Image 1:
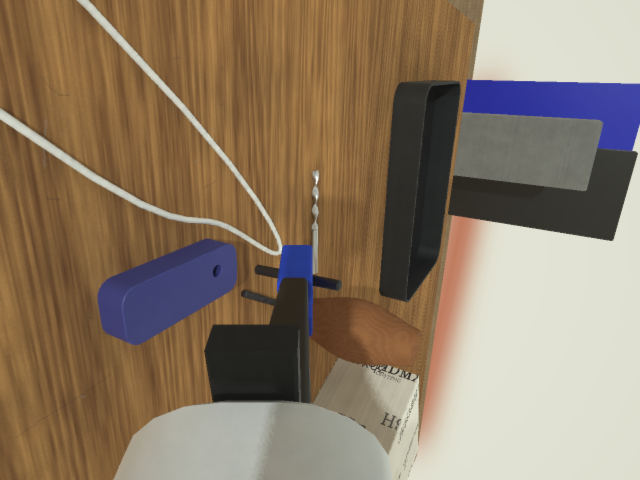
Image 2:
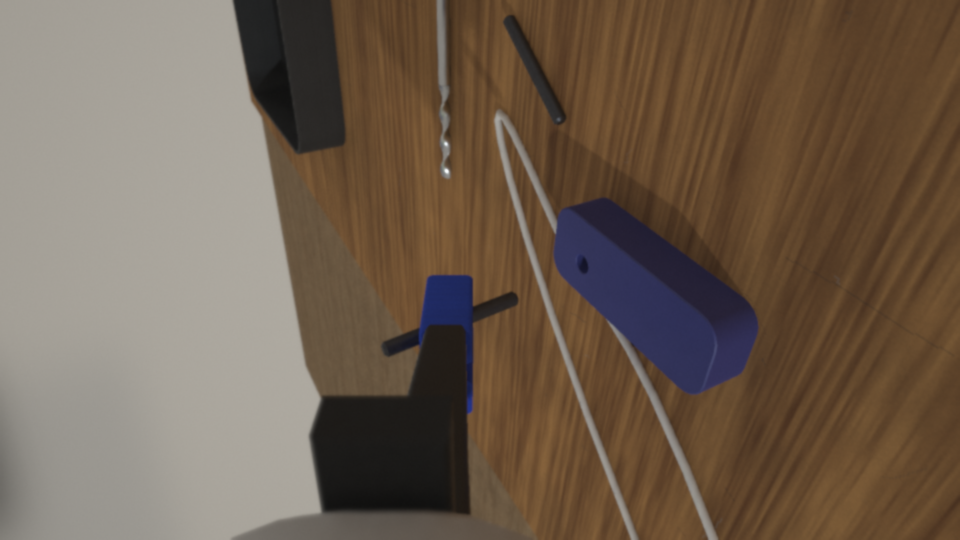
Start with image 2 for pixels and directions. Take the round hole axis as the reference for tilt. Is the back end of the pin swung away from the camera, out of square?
Yes

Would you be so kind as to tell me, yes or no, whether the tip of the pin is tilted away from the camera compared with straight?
No

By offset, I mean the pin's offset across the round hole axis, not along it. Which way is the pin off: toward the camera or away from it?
Away from the camera, 4.7 mm.

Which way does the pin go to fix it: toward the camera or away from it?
Toward the camera, 4.7 mm.

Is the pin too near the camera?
No

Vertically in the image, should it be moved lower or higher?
Higher

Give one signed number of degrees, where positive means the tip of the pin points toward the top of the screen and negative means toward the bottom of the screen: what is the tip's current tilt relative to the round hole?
3
